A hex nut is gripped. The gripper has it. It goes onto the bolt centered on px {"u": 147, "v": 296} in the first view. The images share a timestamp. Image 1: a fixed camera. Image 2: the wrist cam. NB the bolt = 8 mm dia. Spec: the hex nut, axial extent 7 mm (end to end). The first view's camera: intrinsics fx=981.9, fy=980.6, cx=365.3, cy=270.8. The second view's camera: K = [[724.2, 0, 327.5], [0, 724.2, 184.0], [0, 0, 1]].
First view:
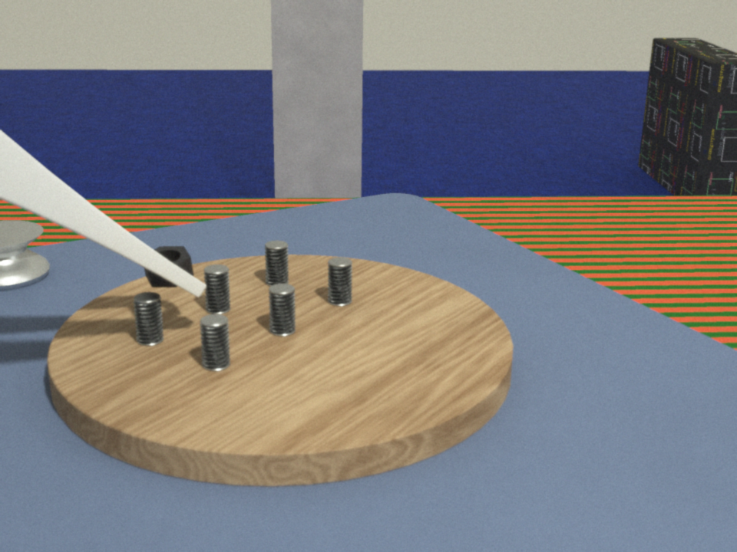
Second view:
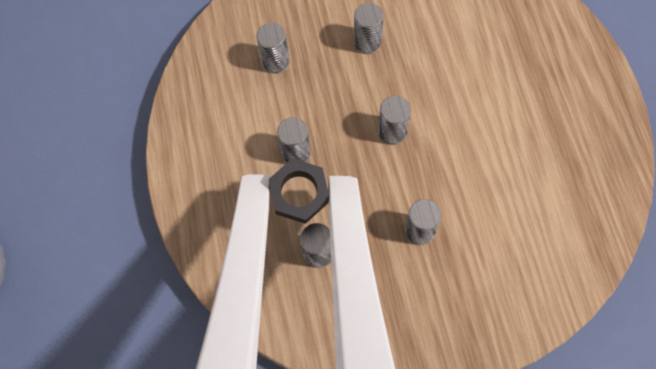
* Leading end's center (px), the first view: (169, 276)
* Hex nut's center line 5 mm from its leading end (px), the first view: (167, 262)
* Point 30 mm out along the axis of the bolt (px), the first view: (139, 197)
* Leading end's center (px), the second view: (299, 194)
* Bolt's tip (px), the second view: (316, 238)
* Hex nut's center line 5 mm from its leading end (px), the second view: (299, 190)
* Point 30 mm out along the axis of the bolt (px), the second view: (309, 195)
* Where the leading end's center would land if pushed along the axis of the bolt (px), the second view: (299, 197)
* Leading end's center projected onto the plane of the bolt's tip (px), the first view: (170, 284)
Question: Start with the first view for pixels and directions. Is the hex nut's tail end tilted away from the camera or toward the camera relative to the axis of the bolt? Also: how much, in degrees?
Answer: Toward, 8°
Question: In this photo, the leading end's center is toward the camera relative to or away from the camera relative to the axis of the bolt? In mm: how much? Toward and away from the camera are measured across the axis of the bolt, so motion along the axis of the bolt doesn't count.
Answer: Away, 8.6 mm
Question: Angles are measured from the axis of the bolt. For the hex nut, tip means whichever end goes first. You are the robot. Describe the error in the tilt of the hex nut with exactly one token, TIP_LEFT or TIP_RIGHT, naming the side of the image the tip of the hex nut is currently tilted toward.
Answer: TIP_RIGHT
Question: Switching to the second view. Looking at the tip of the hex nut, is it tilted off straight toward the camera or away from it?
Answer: Away
